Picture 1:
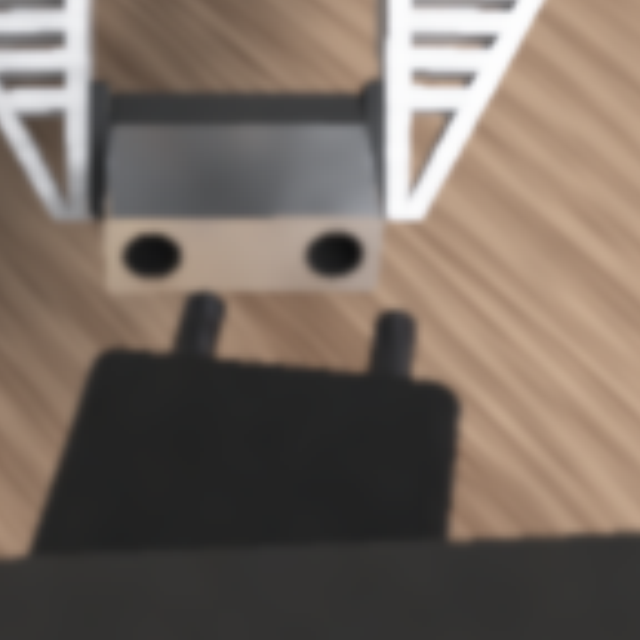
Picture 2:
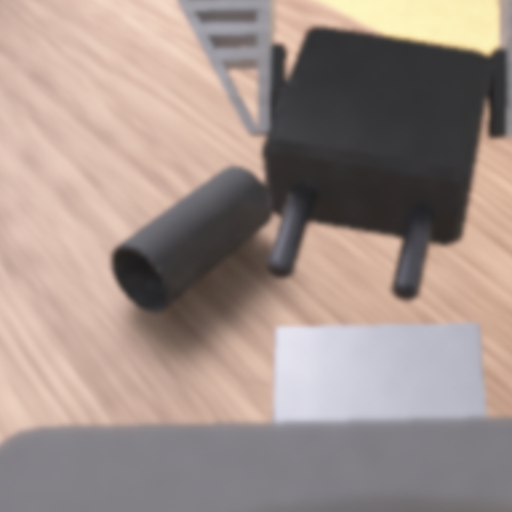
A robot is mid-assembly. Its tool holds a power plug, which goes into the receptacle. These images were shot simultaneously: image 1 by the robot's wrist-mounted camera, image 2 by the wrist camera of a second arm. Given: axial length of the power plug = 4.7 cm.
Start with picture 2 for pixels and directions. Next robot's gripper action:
Swing the power plug's tail end 12.0° left, pivoting on its tip. Turn it 2.5° clockwise, as seen from its tail end. Shift the power plug 5.3 mm right. Then slide it straight in.

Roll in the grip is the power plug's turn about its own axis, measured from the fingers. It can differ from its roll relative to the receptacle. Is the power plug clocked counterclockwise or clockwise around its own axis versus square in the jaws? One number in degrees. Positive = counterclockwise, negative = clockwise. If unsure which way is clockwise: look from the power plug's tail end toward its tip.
0.1

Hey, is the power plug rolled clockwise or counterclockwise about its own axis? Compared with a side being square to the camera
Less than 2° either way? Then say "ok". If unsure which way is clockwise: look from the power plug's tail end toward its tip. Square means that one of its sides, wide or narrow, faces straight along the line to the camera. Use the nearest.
Clockwise
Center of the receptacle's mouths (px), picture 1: [243, 255]
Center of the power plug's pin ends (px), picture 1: [301, 312]
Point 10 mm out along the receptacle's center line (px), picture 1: [247, 318]
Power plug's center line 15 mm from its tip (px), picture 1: [278, 420]
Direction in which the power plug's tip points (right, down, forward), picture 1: [0.16, -0.73, 0.67]
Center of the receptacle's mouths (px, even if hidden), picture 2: [378, 342]
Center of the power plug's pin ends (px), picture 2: [341, 283]
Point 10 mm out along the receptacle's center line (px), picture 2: [376, 283]
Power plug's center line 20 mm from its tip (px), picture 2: [367, 182]
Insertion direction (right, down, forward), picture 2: [0.02, 0.90, -0.44]
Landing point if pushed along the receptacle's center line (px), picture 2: [341, 340]
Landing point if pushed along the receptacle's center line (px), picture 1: [294, 250]
